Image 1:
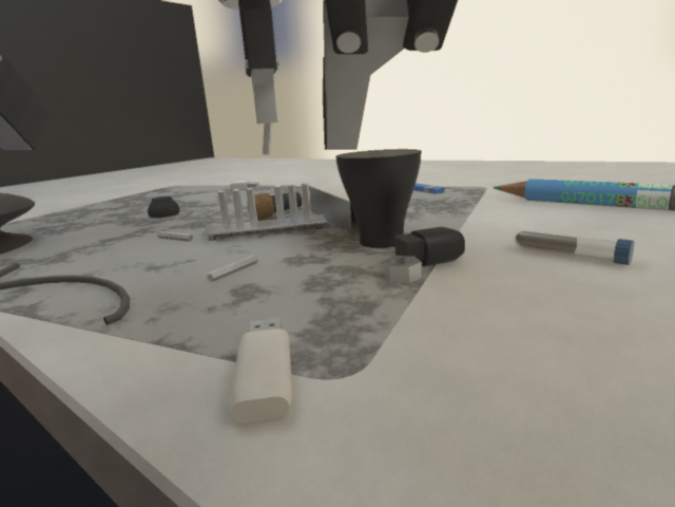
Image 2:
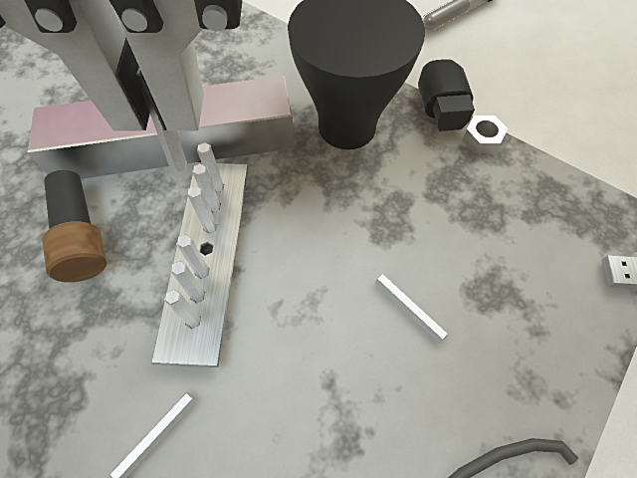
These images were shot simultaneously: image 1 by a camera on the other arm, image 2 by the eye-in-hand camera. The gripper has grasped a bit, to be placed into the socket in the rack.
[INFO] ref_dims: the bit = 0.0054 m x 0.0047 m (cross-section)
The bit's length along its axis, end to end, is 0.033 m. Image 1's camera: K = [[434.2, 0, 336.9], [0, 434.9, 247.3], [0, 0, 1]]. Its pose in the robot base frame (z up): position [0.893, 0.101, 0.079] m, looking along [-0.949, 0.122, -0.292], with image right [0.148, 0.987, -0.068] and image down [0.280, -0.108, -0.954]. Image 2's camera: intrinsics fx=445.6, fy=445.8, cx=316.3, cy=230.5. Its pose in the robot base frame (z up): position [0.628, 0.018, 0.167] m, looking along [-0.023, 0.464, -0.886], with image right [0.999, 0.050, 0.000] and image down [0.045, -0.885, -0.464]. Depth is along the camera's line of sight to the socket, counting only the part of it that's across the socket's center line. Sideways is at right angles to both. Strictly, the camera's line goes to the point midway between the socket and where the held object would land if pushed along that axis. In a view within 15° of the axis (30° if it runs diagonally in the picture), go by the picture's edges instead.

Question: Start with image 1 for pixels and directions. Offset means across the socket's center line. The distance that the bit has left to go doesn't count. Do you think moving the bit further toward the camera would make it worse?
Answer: Yes
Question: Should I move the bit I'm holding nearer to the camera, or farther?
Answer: I should move it farther.
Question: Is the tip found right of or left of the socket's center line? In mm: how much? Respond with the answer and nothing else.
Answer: right, 4.4 mm
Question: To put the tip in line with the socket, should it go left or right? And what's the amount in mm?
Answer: left, 4.4 mm
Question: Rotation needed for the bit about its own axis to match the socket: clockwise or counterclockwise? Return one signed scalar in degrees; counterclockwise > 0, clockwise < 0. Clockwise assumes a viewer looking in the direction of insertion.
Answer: -2.9
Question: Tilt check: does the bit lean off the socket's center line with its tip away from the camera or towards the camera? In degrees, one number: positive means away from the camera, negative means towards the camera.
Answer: -0.3
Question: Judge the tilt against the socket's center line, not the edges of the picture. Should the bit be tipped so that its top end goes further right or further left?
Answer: left
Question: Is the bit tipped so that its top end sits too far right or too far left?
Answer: right
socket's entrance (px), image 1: (268,223)
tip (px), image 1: (266,154)
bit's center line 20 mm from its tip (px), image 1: (267,124)
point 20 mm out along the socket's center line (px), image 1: (264,196)
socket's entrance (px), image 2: (206,248)
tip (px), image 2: (179,166)
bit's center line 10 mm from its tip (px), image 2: (170,141)
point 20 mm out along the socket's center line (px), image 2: (194,224)
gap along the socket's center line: 49.1 mm
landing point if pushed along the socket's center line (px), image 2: (212,238)
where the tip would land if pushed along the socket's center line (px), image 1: (274,223)
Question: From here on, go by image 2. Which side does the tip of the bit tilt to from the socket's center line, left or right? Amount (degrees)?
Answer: left, 4.7°
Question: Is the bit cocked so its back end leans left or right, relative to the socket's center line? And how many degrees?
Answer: right, 4.7°
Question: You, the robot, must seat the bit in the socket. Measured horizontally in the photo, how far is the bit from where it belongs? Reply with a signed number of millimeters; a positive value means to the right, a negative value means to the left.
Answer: +3.8 mm
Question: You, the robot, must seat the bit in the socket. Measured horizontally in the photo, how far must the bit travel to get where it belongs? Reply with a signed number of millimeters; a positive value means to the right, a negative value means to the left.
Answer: -3.8 mm
